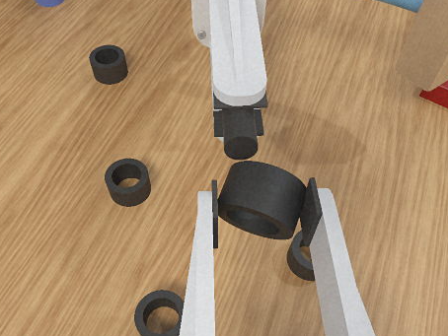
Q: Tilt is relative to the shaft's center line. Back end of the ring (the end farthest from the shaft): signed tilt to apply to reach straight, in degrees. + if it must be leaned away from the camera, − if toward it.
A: -14°

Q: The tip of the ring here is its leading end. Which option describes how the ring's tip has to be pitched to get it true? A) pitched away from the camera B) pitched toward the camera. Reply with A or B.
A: A

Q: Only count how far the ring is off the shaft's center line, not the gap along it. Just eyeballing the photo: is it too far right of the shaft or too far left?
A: It's too far right.

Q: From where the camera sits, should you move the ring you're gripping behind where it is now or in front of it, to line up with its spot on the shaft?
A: In front

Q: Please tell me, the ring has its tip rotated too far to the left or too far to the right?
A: Too far to the right.

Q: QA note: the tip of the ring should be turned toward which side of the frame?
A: Left

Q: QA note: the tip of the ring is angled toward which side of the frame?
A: Right
